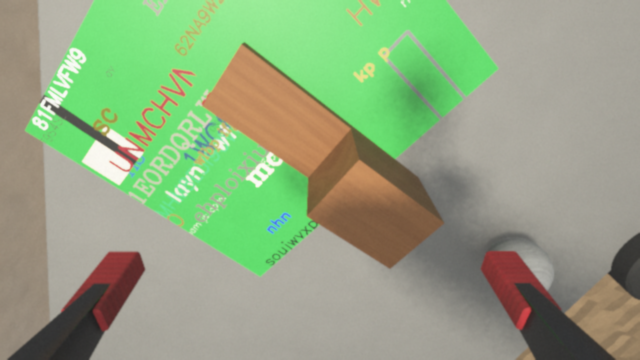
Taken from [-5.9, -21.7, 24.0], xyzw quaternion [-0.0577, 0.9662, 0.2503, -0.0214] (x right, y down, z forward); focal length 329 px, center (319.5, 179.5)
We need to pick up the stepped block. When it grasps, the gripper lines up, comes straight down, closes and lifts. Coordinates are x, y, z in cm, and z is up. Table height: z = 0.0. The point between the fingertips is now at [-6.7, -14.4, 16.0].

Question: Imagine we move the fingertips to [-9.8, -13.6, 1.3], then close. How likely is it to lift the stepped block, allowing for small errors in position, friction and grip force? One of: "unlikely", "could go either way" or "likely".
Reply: unlikely
